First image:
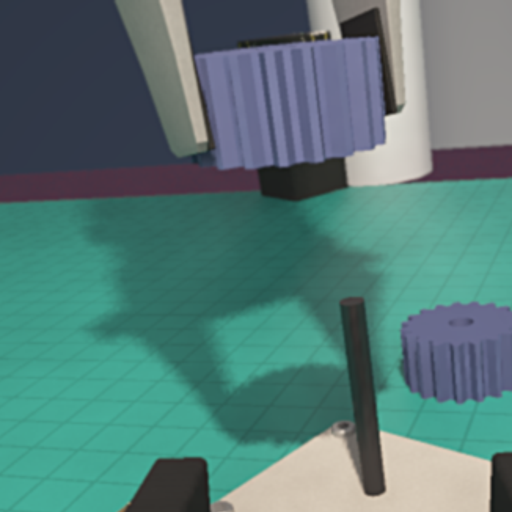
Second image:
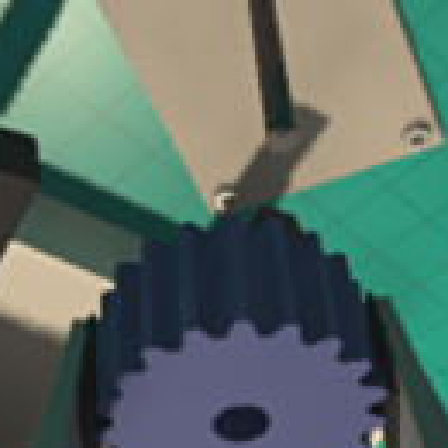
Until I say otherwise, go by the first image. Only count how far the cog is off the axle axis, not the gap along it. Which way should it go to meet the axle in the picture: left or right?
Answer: Right
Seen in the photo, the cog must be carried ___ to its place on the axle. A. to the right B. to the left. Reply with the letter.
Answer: A
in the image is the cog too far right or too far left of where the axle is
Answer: too far left
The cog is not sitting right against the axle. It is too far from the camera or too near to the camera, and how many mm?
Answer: Too near to the camera, by 7.0 mm.
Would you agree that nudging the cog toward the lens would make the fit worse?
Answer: Yes
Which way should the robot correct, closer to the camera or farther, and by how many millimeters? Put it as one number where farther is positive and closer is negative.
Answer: +7.0 mm
